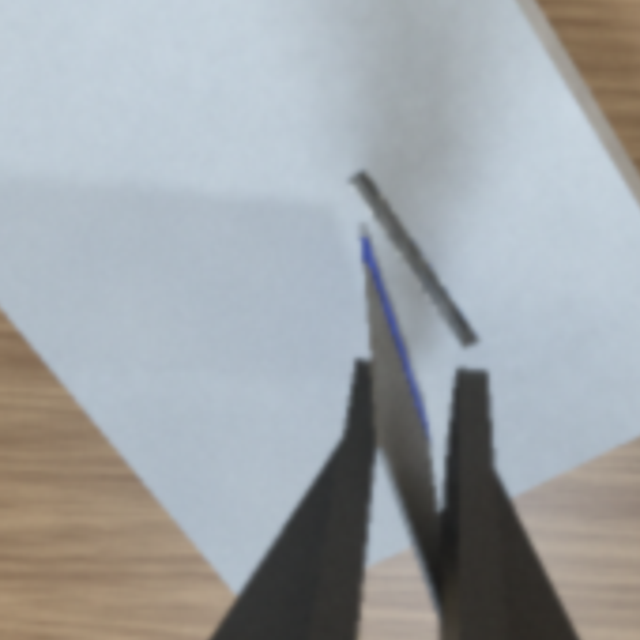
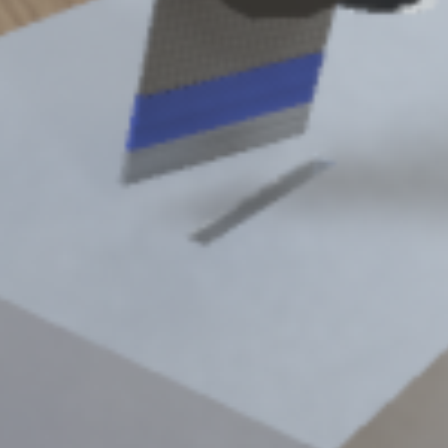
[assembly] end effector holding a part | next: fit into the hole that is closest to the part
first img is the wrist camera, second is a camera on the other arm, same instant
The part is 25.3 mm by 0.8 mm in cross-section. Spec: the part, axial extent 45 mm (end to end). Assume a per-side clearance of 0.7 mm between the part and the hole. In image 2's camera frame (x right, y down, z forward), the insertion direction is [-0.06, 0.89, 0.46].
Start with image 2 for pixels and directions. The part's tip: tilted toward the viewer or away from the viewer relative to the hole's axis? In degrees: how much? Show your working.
If it were straight, the part would be seen about 65° from end-on
It's seen about 61° from end-on
Its back end leans 65 - 61 = 4° toward the viewer, so its tip points away from the viewer
So: away, 4°
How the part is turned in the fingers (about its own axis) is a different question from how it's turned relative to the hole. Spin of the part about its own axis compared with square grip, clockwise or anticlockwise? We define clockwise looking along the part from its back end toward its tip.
anticlockwise
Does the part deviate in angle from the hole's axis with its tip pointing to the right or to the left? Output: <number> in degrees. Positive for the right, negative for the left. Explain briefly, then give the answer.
Tip at (215, 157)
10 mm back along its center line: (234, 71)
If it were straight, that would be at (229, 67)
The difference has a component of 6.0 px to the right
At about 10.1 px/mm, that's 6.0 / 10.1 = 0.6 mm
Its back end leans asin(0.6 / 10) = 3° that way, so its tip points to the left
So: -3
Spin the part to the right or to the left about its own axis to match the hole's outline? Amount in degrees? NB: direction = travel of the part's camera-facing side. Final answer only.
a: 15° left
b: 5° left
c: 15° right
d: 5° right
c
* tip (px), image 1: (393, 313)
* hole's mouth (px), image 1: (415, 261)
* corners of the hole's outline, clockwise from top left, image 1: (349, 179), (364, 170), (478, 340), (464, 347)
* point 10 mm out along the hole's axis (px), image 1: (413, 302)
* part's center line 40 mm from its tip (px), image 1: (416, 528)
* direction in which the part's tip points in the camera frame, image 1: [-0.08, -0.36, 0.93]
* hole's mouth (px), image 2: (264, 197)
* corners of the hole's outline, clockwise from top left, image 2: (187, 236), (316, 155), (333, 162), (205, 243)
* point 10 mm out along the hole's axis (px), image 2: (279, 109)
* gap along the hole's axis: 3.8 mm
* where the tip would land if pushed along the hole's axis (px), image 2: (210, 190)
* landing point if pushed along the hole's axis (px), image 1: (394, 297)
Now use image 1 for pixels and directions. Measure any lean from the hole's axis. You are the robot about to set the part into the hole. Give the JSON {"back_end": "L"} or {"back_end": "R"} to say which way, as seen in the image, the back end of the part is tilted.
{"back_end": "R"}
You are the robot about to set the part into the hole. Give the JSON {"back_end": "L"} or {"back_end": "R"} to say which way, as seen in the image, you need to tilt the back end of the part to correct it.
{"back_end": "L"}
